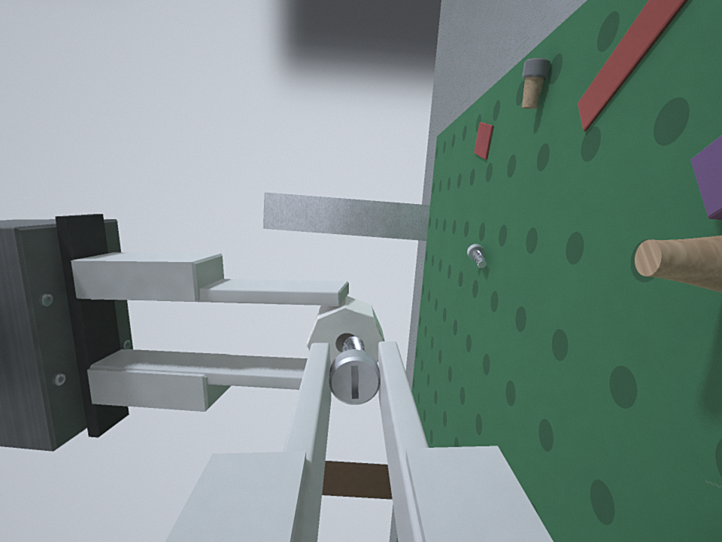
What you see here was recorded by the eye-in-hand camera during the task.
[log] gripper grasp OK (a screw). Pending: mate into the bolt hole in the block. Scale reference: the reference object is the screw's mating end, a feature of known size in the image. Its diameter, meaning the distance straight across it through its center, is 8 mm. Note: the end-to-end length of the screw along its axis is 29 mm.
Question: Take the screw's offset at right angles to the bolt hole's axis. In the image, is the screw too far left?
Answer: No
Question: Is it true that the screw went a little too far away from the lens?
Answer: No
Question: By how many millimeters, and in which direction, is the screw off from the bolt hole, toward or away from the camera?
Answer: 2.0 mm toward the camera
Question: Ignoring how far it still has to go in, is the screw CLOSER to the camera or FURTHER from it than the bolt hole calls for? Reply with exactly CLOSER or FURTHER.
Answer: CLOSER
